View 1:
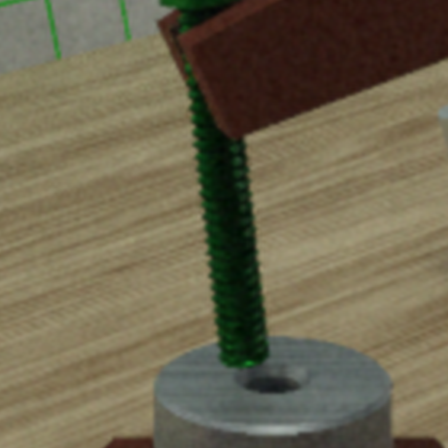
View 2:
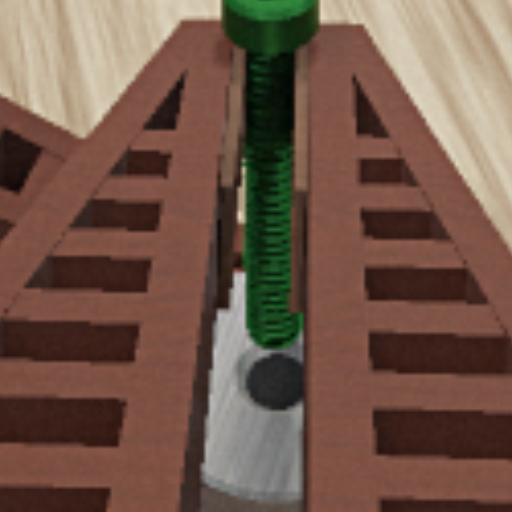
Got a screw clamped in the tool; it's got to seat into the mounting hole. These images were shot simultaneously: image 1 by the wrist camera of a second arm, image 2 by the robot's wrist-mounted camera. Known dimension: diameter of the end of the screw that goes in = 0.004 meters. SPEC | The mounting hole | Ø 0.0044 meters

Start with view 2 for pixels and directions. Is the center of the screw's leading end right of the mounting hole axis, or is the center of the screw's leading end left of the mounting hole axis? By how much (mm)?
0.2 mm left

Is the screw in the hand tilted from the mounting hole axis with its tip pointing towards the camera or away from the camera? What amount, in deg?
6° towards

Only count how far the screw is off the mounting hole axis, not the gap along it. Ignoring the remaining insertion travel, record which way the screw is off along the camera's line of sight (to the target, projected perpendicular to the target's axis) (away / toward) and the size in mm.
Away, 2.3 mm
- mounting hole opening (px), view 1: (273, 377)
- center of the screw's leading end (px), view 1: (245, 358)
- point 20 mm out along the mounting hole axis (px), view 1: (272, 120)
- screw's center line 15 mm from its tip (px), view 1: (222, 168)
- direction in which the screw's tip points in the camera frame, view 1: [0.10, 0.96, 0.26]
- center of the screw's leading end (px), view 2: (274, 329)
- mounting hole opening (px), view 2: (277, 375)
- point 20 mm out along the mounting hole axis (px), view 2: (279, 185)
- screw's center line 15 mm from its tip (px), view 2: (272, 169)
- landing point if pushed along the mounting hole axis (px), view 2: (274, 346)
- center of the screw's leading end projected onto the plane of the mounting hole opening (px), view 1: (245, 382)

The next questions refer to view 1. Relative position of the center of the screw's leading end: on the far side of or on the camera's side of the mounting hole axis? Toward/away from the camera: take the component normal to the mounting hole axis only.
camera's side

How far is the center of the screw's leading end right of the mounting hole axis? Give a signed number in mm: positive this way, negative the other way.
-2.1

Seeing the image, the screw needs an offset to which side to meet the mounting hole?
The right
